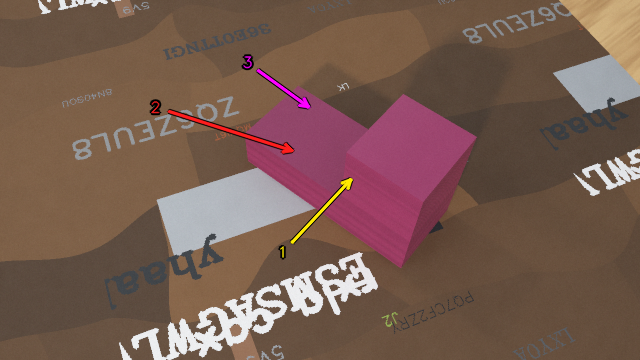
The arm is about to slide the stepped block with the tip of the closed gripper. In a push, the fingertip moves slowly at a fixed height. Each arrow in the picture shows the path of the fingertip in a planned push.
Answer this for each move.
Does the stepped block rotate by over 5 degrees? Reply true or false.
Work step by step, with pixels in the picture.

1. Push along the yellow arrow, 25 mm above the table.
Center of mass: [367, 171]
Path: [292, 242] to [350, 179]
The line of the push goes through the center of mass.
That leaves almost no lever to turn it.
Answer: false
